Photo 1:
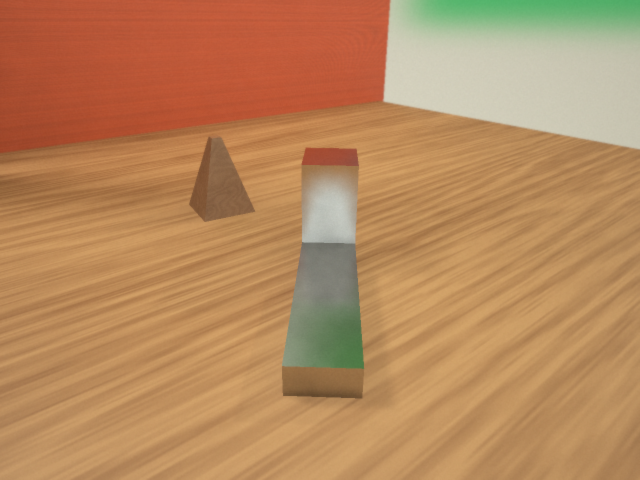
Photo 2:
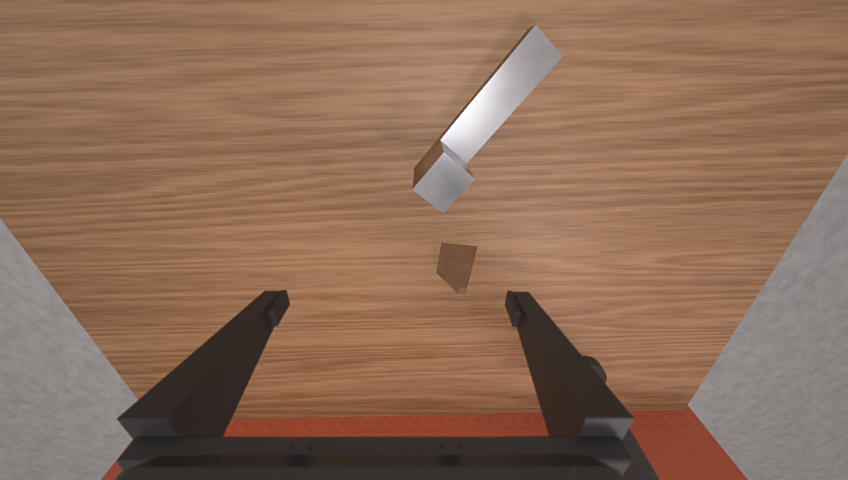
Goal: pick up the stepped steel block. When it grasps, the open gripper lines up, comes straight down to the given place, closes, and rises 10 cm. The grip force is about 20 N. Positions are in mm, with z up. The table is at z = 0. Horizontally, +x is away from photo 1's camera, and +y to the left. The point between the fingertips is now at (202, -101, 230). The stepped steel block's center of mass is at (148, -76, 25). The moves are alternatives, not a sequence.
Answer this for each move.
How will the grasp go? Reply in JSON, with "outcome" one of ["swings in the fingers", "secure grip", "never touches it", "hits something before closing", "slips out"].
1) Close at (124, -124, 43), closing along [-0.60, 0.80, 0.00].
{"outcome": "never touches it"}
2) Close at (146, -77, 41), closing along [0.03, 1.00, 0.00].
{"outcome": "never touches it"}
